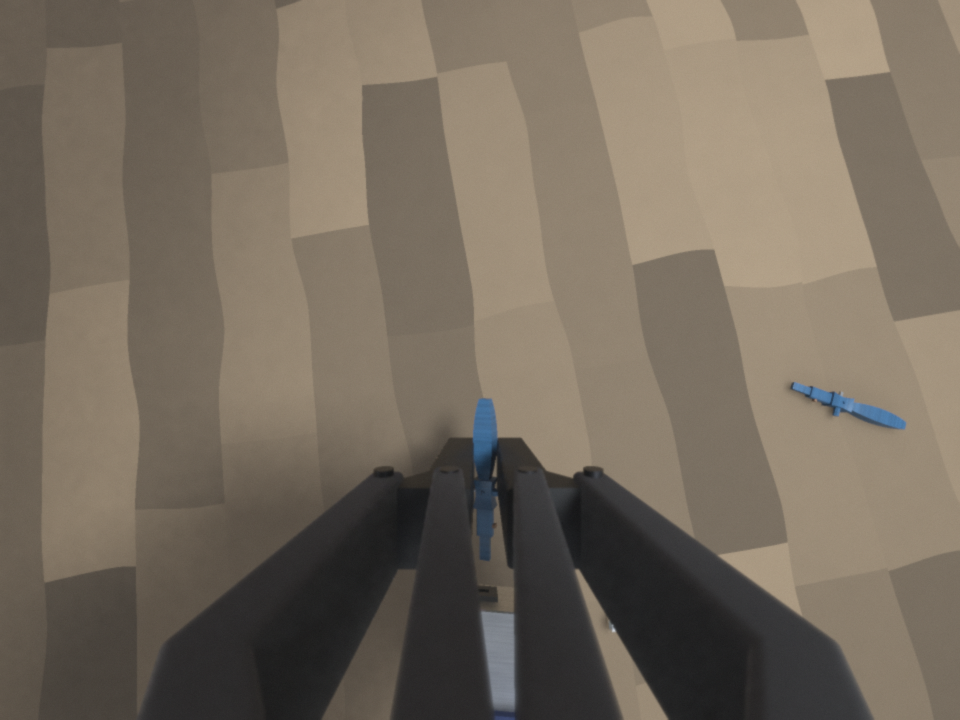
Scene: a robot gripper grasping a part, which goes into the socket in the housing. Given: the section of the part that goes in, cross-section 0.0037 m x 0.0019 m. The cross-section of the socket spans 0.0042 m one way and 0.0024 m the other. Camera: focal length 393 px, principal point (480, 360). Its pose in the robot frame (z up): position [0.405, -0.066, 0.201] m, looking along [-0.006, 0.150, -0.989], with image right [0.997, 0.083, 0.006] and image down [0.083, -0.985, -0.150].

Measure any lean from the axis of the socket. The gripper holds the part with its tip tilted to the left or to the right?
The tip is tilted to the right.
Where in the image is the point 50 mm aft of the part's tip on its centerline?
(485, 416)
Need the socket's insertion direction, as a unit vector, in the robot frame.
[0.00, -1.00, 0.00]
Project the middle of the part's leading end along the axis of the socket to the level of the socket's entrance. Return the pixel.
(483, 588)
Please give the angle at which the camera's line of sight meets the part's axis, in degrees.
63°
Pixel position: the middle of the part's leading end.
(485, 559)
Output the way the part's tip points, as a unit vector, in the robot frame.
[0.08, -0.99, -0.15]
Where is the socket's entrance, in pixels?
(482, 590)
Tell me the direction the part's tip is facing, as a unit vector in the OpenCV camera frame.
[0.00, 1.00, 0.00]
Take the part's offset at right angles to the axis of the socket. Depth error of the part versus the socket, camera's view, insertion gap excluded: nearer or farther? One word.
farther
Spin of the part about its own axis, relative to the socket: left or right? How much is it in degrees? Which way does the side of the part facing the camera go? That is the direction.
Unclear from this view: somewhere between 50° left and 6° left. I'd look again from closer, or from another side.
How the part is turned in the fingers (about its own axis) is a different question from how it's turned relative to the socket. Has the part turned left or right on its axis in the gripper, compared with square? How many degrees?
Can't tell exactly from this view: probably between 48° left and 4° left. A closer look or another angle would help.
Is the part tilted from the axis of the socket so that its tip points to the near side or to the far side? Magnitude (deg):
far side, 9°
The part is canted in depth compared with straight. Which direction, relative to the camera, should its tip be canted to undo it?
Toward the camera
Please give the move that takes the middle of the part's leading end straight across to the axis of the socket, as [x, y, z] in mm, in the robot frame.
[-0.1, 0.0, 1.5]
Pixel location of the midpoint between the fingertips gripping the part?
(485, 462)
